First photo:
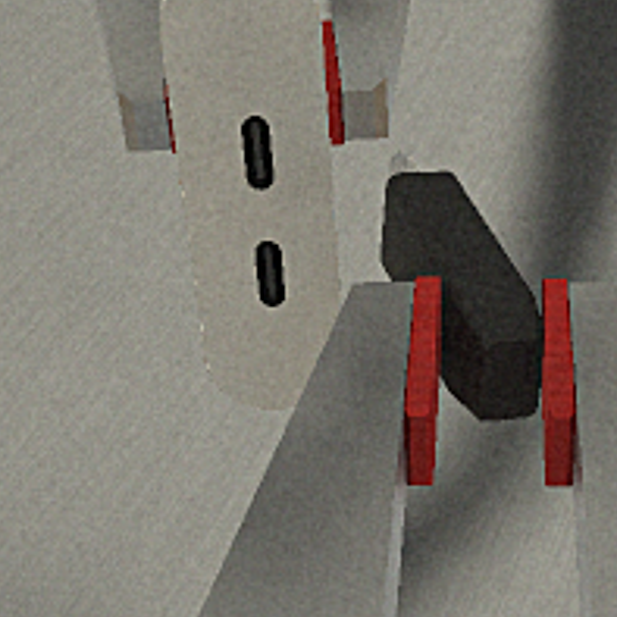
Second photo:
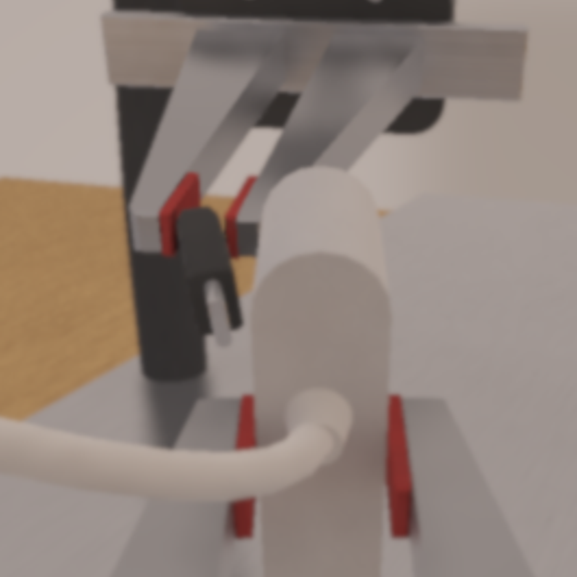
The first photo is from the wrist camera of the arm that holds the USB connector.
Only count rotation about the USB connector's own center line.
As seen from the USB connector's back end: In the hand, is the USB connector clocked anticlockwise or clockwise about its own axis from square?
clockwise
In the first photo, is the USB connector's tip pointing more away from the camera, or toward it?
away
